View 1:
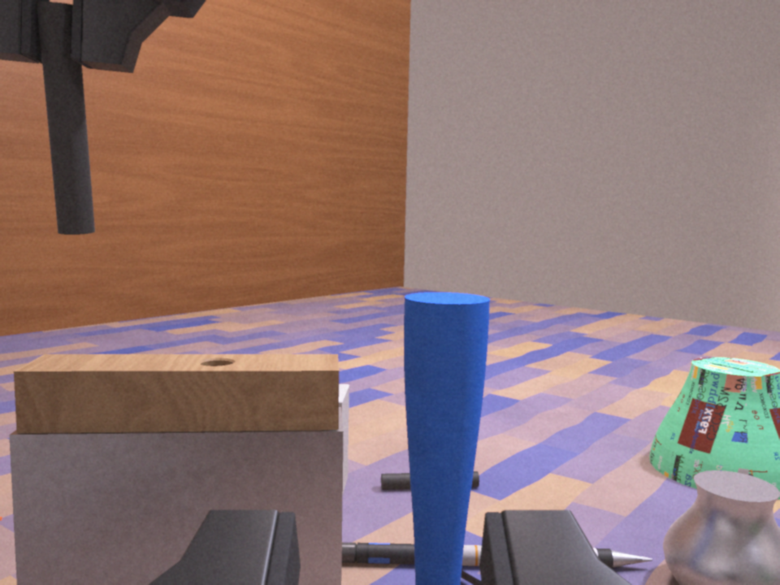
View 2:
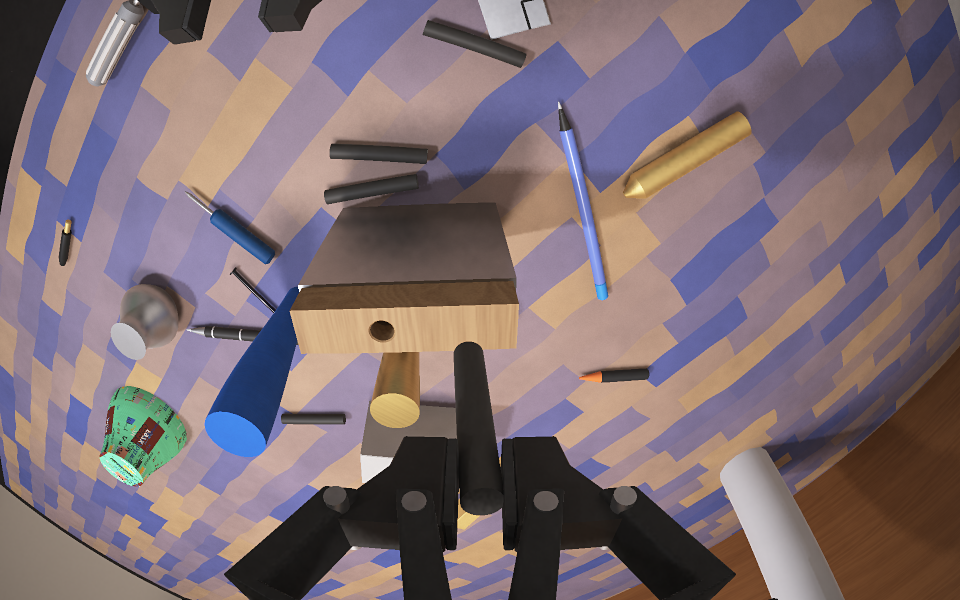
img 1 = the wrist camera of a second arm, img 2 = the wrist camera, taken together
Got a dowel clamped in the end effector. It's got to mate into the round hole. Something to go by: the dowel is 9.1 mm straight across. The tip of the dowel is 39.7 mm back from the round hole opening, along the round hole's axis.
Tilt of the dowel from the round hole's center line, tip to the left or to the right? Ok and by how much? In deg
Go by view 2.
0°

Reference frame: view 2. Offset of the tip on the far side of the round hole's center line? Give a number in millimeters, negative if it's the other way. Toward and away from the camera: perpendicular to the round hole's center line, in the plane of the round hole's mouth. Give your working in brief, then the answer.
View 2: tip at [468, 354], round hole at [382, 331]
View 1: tip at [76, 232], round hole at [216, 362]
Let g be the gap along the axis, d the offset away from view 2's camera, and s the offset to the right in view 2
s ≈ 30.3 mm
In view 2 it looks 1.6 mm out along the axis: 0.59 g + 0.8 d - 0.11 s = 1.6
In view 1 it looks 35.6 mm out along the axis: 0.97 g + 0.22 d + 0.07 s = 35.6
Solving: g = 39.8 mm, d = -23.2 mm
Answer: -23.2

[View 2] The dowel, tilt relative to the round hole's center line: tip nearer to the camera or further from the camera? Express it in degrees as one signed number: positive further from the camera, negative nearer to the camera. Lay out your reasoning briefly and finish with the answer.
Tip at [468, 354]
50 mm back along its center line: [480, 479]
If it were straight, that would be at [478, 494]
The difference has a component of 14.7 px nearer to the camera
At about 2.65 px/mm, that's 14.7 / 2.65 = 5.5 mm
Its rear end leans asin(5.5 / 50) = 6° that way, so its tip points further from the camera
Answer: 6
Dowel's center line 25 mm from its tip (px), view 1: [68, 135]
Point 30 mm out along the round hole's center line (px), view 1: [215, 263]
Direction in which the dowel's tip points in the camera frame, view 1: [-0.02, 0.97, 0.24]
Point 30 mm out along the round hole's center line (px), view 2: [372, 381]
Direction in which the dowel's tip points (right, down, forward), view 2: [-0.07, -0.43, 0.90]
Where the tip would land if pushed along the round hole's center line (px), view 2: [464, 288]
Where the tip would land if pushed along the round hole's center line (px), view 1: [82, 377]

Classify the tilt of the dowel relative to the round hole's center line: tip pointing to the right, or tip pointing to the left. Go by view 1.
Right

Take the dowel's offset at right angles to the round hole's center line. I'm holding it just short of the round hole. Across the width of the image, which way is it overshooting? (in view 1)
To the left.
